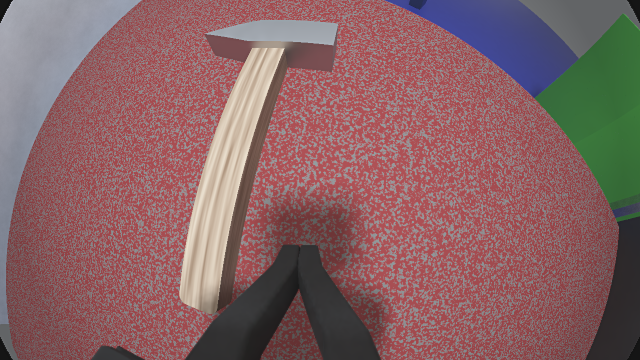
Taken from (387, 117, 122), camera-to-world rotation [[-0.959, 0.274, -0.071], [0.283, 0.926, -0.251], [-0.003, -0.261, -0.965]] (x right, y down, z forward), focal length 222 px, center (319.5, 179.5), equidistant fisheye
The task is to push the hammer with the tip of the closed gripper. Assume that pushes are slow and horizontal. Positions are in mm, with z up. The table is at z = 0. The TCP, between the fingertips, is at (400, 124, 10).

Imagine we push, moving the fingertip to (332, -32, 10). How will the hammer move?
It slides, and turns counterclockwise by about 45° (seen from above).

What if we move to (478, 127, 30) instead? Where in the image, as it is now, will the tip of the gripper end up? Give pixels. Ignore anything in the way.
(155, 295)
